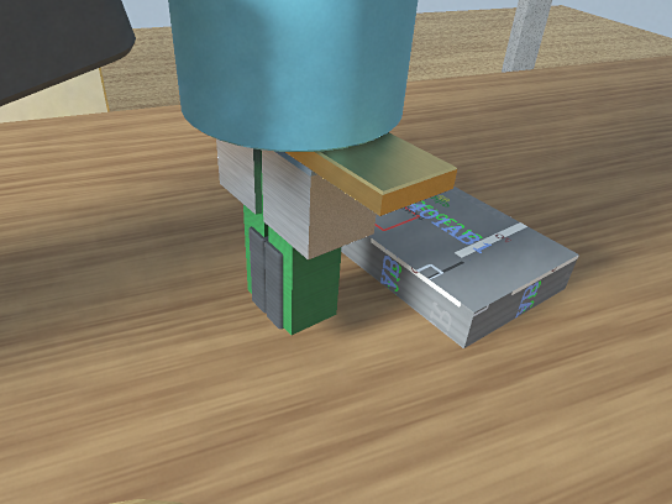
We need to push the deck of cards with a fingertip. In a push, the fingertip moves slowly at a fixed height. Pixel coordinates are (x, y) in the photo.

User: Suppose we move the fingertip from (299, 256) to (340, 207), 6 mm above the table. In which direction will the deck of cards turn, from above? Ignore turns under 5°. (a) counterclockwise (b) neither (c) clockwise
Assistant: c
